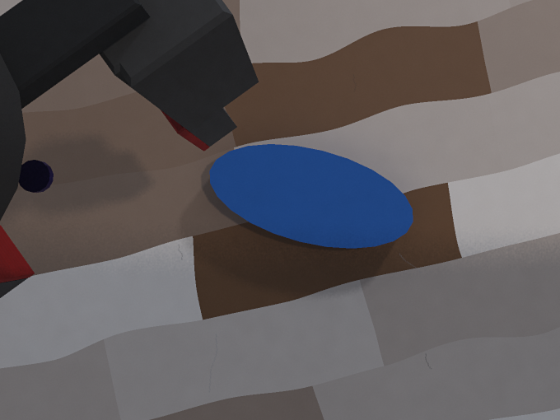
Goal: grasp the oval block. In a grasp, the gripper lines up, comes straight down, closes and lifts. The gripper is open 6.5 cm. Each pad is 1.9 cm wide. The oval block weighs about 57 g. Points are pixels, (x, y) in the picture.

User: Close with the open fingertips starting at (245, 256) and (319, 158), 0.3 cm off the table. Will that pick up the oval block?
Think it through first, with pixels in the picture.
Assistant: Way in: a finger hits the oval block at (320, 150).
Answer: No
